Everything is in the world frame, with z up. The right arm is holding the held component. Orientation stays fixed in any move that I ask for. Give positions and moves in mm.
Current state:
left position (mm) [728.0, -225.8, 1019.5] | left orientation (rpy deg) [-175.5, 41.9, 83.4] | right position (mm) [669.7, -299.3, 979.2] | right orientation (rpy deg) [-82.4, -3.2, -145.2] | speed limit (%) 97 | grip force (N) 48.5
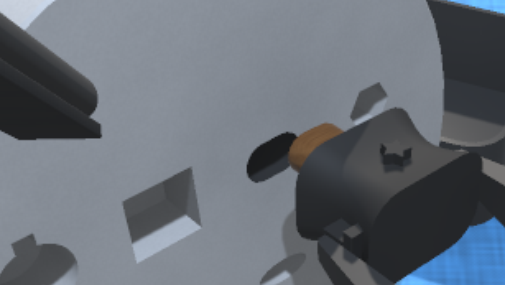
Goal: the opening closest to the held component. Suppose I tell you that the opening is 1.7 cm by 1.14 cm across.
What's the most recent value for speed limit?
97%
